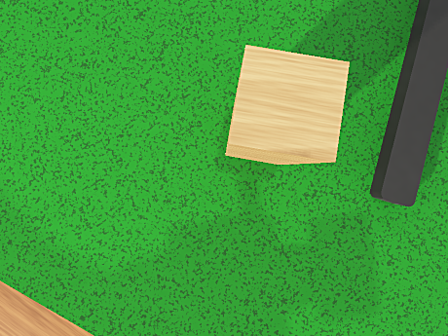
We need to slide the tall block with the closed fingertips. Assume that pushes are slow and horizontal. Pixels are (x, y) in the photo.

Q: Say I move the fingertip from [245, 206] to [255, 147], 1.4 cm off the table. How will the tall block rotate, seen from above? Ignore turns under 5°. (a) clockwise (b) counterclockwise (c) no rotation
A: c
